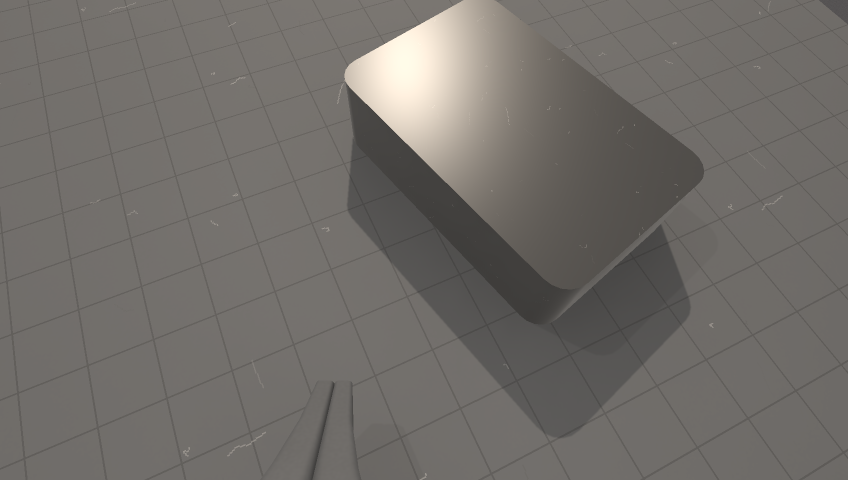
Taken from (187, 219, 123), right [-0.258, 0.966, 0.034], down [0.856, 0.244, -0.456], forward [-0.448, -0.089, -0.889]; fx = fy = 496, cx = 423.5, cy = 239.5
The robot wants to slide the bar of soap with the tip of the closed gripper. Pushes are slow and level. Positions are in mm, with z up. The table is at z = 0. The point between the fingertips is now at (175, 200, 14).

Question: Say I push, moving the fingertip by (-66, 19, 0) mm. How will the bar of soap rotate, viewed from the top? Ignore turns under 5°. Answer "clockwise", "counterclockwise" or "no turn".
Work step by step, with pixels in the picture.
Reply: The push goes from (336, 402) to (486, 173).
In the picture, it goes mostly up.
The center of mass is at (508, 148).
The push's line passes through the center of mass.
Pushing up, through the center of mass, slides it with almost no turn.
Answer: no turn

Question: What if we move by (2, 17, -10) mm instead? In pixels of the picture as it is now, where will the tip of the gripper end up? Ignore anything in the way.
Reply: (410, 439)

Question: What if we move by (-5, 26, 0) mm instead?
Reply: (460, 413)

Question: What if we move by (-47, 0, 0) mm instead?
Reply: (399, 215)
